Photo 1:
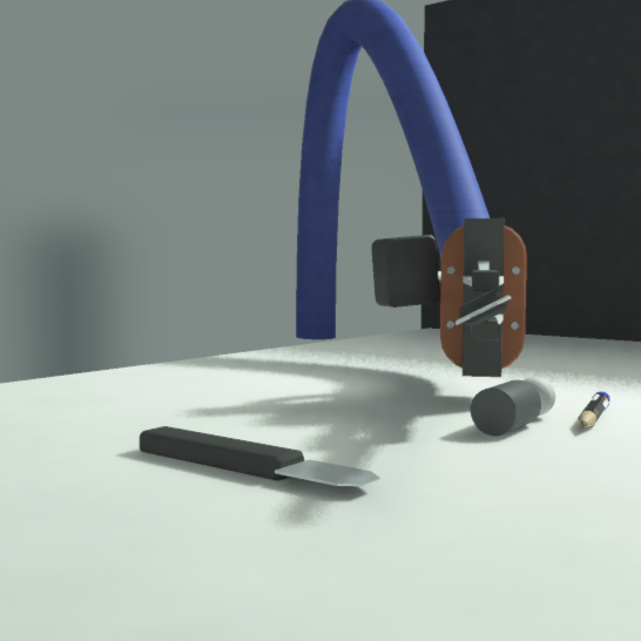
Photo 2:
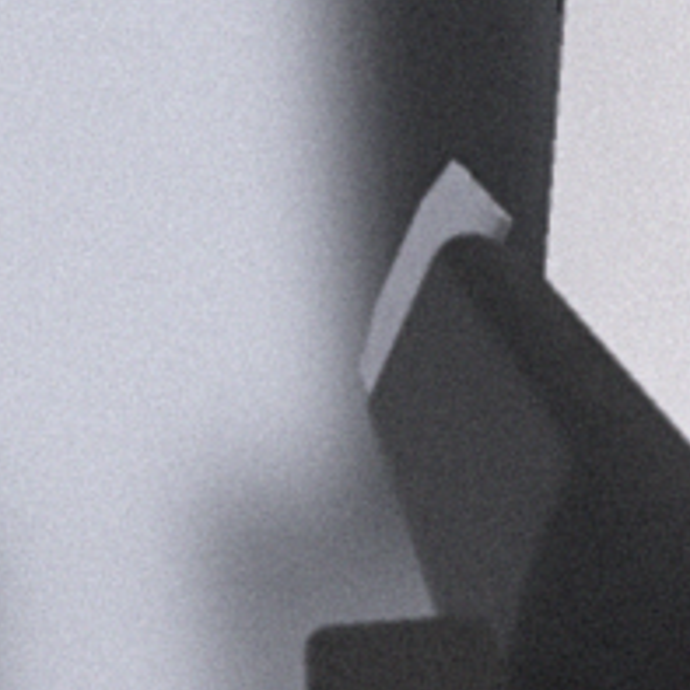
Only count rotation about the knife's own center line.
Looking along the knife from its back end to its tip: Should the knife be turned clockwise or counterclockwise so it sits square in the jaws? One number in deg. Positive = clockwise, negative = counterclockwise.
-27.9
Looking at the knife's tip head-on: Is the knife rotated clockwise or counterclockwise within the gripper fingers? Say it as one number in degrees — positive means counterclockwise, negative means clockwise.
27.9
